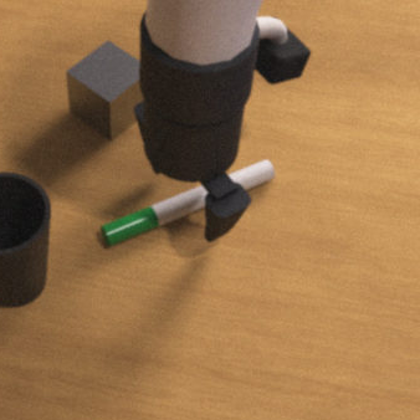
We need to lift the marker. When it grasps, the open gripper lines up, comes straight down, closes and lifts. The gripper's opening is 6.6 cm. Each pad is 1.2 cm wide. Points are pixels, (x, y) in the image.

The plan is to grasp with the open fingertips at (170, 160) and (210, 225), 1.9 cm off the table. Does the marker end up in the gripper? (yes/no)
no
